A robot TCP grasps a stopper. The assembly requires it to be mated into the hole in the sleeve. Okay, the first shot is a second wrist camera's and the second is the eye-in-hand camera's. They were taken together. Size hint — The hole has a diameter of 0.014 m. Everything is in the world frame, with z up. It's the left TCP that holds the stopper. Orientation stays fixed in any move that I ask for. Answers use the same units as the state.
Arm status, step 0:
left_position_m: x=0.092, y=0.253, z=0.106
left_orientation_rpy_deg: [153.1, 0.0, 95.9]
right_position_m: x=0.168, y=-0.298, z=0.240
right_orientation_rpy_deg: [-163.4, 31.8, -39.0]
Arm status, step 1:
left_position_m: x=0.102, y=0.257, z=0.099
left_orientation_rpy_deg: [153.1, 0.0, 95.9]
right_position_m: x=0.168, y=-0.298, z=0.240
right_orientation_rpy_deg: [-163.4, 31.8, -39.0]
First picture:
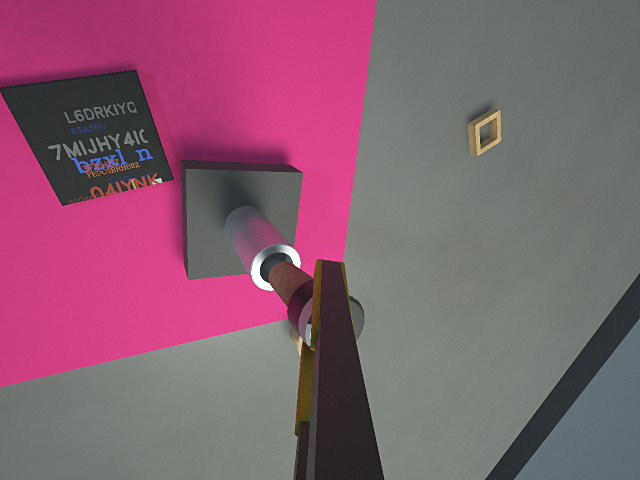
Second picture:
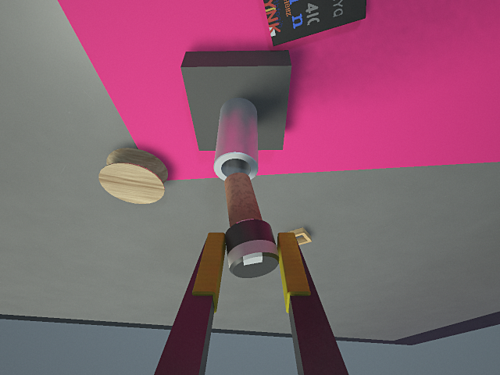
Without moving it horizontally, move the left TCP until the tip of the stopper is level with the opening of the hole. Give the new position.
x=0.102, y=0.257, z=0.091
